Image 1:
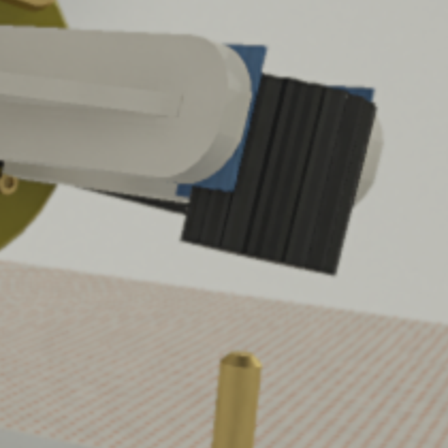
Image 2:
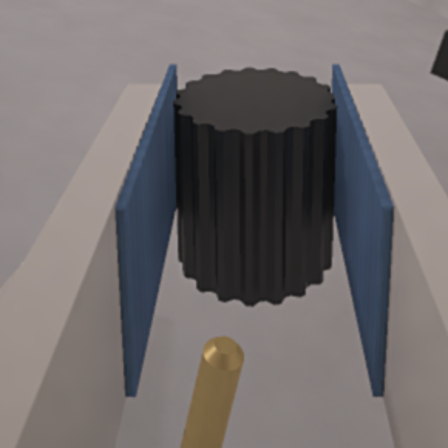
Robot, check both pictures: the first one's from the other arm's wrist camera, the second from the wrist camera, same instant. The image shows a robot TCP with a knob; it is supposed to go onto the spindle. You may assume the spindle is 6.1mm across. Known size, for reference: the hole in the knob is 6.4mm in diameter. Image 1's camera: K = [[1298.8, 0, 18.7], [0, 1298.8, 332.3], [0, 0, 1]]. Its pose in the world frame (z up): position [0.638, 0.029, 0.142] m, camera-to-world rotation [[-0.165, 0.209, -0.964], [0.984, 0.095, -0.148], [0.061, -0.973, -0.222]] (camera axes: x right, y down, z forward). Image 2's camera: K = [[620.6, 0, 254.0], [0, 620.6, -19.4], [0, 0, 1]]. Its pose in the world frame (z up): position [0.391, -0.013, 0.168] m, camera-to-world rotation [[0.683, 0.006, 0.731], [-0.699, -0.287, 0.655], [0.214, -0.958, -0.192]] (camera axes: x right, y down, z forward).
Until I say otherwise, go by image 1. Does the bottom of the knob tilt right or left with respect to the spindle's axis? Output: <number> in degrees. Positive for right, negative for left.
-8

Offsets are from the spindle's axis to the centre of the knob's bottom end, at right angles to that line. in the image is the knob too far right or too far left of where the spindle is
too far right

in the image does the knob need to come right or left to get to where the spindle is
left

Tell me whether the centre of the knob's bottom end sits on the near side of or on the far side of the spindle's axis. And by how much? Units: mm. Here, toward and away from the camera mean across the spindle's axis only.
2 mm to the near side

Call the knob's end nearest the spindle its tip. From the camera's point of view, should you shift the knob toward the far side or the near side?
The far side

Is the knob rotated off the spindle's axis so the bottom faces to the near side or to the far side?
Near side

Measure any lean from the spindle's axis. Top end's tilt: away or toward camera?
away
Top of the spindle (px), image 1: [242, 353]
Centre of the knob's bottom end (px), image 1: [256, 258]
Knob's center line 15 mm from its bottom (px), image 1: [282, 152]
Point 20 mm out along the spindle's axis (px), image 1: [256, 214]
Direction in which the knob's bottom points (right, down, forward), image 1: [-0.22, 0.97, 0.08]
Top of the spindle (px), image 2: [225, 345]
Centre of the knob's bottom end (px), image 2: [255, 250]
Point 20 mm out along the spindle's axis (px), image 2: [255, 221]
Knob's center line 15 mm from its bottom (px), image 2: [255, 154]
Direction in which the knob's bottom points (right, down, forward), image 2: [0.00, 0.98, 0.22]
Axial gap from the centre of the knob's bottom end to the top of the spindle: 14 mm
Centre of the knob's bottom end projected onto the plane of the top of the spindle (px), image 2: [234, 335]
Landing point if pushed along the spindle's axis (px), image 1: [246, 357]
